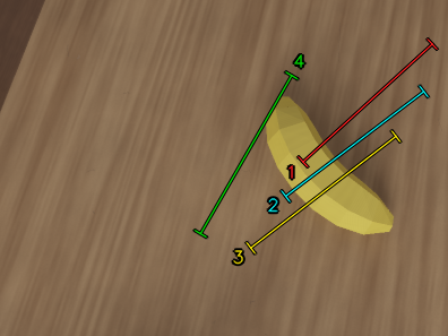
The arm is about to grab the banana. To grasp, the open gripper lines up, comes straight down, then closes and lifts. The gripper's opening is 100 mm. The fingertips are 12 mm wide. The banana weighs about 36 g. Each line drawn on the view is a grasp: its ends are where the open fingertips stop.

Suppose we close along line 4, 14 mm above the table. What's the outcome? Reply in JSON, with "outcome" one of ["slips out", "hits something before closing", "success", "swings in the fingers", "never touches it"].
{"outcome": "slips out"}
